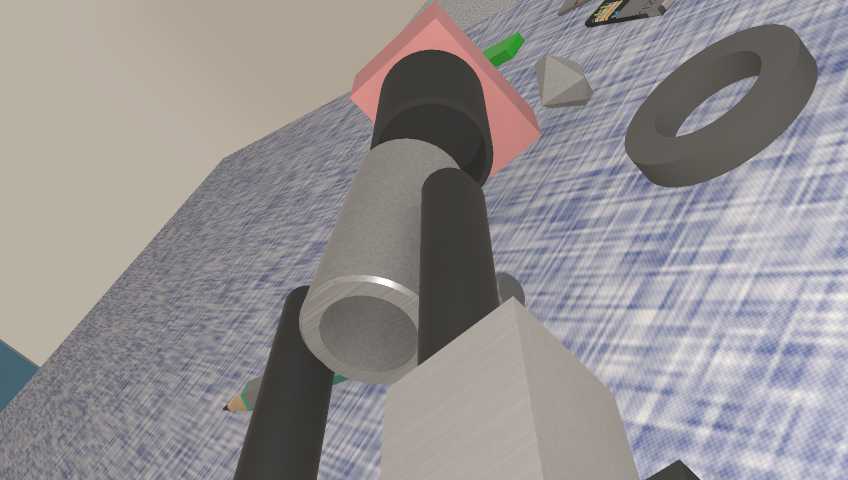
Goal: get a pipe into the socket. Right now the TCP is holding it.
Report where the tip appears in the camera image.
(410, 188)
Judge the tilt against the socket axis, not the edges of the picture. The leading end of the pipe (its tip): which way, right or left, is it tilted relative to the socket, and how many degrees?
Right, 7°
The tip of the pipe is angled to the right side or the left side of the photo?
It is angled to the right side.
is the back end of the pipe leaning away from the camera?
yes
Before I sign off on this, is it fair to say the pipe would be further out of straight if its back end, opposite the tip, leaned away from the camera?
Yes
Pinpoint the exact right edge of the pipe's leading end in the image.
(466, 194)
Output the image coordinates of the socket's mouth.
(431, 156)
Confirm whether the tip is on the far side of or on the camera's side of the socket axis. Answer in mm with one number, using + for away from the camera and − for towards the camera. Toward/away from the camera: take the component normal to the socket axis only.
1
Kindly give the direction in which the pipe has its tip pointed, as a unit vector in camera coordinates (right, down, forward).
[0.13, -0.57, 0.81]
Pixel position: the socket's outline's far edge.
(429, 205)
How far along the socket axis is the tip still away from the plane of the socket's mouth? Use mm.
19 mm
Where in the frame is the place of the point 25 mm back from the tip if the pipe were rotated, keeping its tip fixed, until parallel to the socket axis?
(407, 237)
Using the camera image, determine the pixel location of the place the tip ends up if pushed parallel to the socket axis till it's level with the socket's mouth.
(412, 158)
